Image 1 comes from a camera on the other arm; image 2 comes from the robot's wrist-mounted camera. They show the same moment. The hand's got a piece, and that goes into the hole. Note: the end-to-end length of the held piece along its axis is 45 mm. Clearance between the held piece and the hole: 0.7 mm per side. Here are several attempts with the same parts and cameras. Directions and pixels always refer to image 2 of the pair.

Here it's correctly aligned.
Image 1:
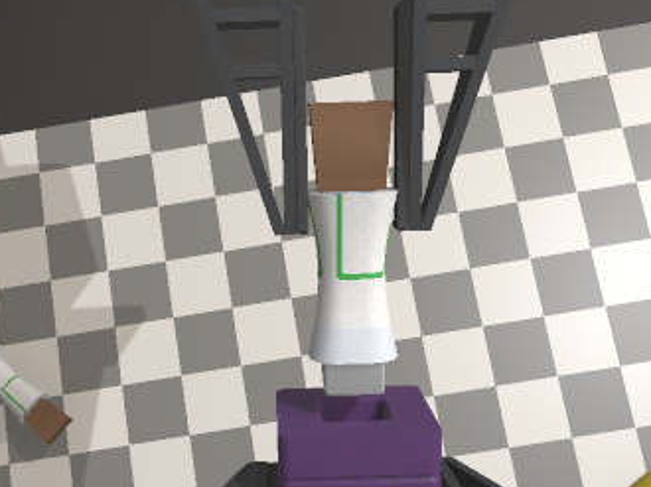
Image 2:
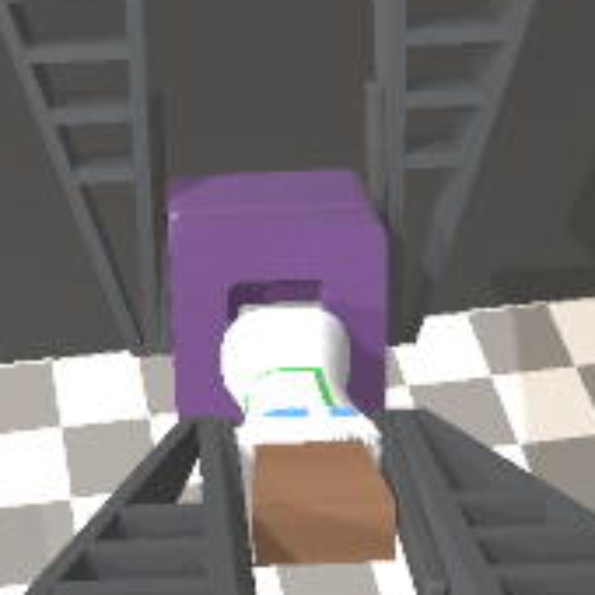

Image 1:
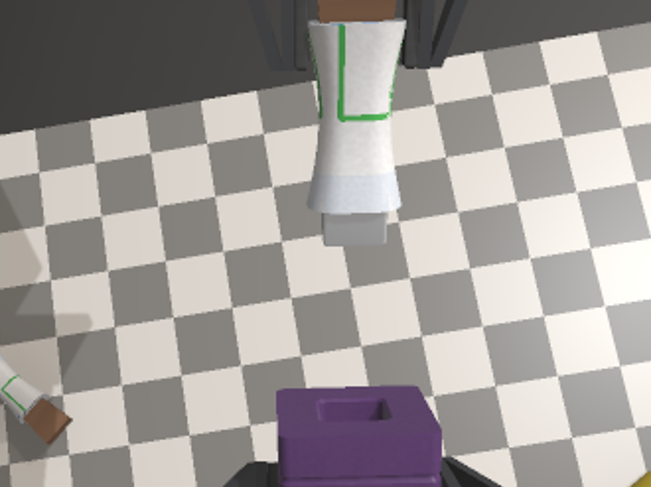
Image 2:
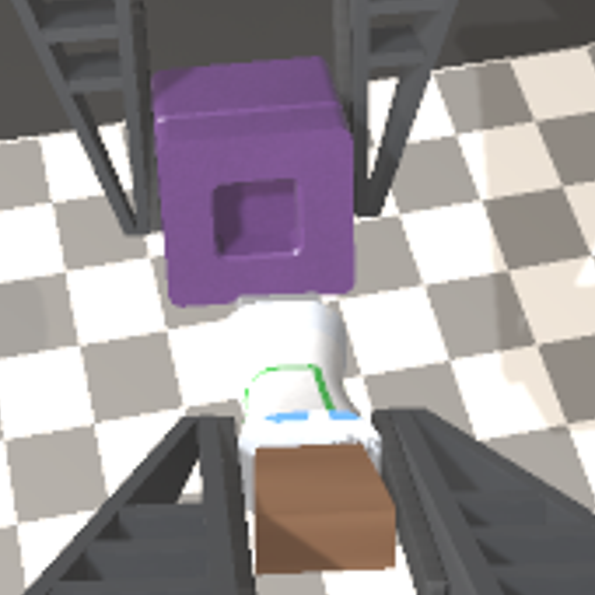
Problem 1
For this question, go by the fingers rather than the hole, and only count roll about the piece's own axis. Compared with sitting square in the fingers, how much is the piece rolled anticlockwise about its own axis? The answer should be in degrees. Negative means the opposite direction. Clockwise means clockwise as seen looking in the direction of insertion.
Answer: 0
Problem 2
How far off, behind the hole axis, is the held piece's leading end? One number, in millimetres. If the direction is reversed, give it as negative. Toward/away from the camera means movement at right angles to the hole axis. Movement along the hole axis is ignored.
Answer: -2
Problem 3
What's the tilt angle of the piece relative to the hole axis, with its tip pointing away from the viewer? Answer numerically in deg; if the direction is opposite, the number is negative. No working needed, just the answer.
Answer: 9

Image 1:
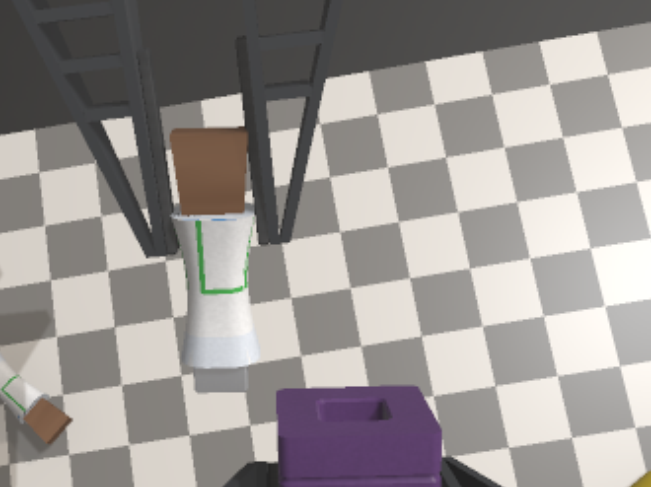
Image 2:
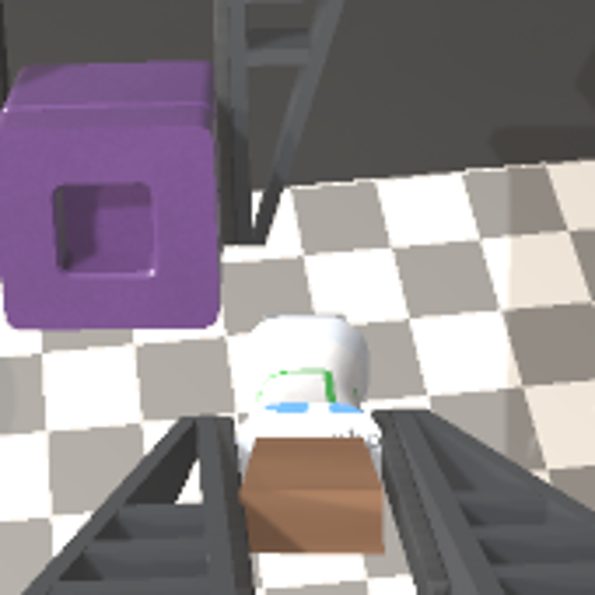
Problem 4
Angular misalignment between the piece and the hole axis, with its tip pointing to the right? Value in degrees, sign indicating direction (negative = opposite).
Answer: 1
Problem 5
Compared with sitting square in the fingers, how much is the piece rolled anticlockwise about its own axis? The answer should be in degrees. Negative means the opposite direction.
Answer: -1
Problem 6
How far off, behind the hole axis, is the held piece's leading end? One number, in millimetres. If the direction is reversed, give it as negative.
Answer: 13
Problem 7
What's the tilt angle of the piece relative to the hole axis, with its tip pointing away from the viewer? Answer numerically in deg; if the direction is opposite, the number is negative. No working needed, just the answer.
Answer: 10

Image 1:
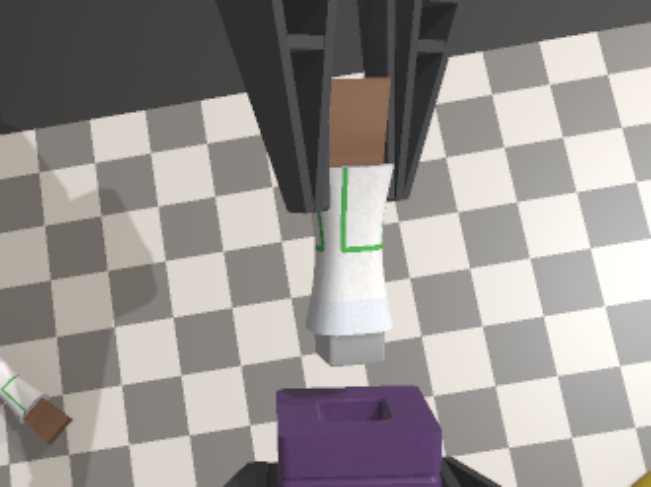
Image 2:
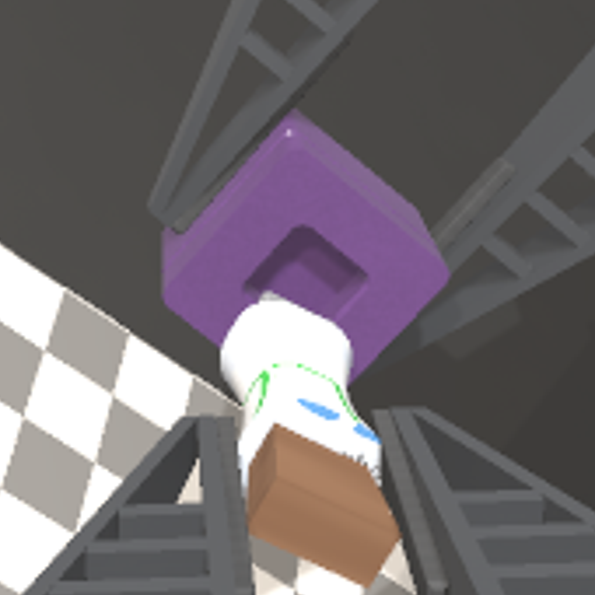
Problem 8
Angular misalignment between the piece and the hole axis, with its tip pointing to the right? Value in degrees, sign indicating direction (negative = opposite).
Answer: 0
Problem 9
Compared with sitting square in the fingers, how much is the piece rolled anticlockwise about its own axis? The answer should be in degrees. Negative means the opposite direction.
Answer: -30
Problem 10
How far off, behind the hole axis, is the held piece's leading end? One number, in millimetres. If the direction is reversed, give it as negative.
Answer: 3
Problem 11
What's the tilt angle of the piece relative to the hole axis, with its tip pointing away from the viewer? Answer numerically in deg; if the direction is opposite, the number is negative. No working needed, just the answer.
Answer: 0

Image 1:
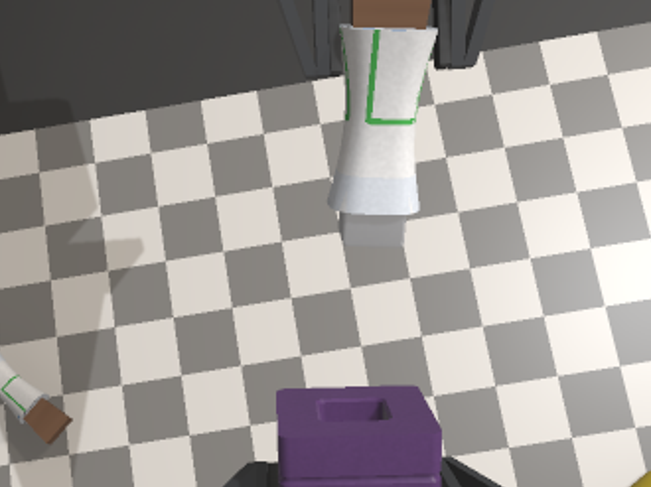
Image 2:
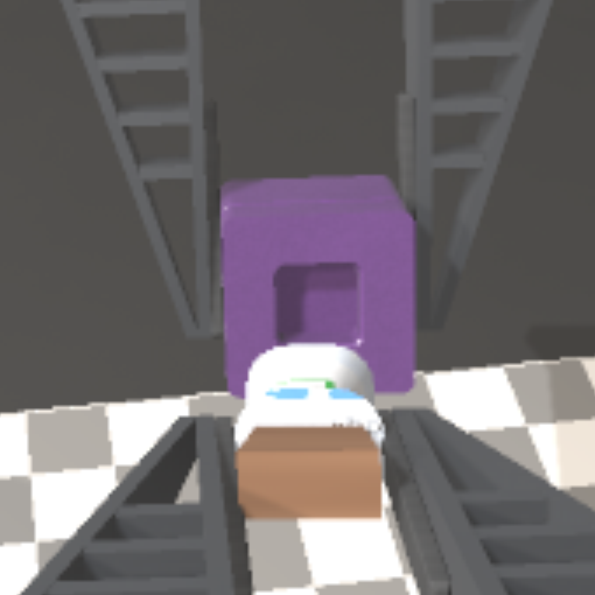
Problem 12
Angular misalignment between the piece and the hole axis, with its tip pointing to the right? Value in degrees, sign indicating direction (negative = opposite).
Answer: 2
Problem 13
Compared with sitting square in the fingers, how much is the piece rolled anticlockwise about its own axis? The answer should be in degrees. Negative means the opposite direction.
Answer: -1
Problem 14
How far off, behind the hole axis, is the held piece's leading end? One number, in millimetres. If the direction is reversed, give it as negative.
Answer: 1
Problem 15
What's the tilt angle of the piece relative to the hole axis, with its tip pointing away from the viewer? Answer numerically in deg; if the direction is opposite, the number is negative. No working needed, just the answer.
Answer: 10

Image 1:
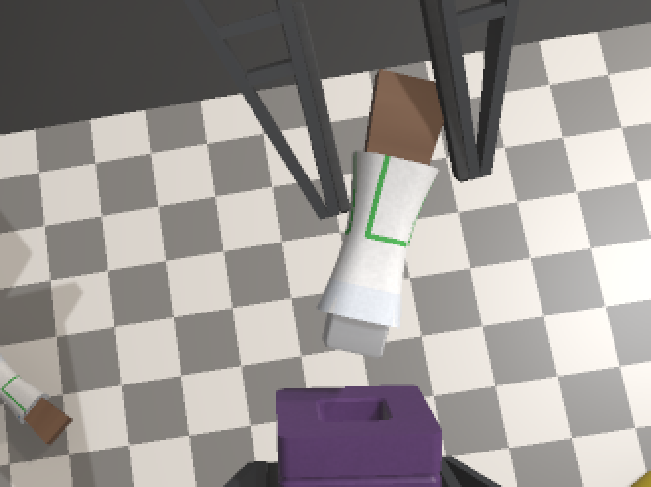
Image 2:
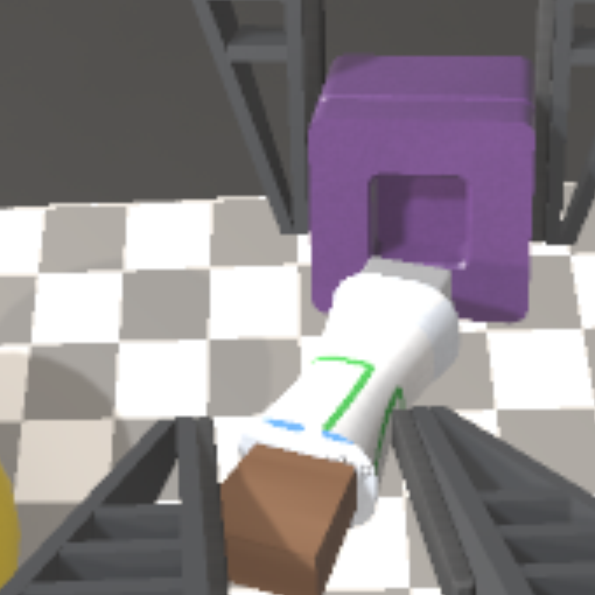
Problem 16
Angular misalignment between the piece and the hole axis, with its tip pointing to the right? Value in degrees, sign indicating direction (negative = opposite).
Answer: 13
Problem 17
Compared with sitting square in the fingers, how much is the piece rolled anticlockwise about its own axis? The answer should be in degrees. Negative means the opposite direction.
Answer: 4
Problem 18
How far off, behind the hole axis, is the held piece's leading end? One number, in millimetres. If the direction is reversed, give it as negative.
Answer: 5
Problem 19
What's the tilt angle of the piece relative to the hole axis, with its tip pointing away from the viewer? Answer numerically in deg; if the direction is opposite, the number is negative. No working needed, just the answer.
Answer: -9
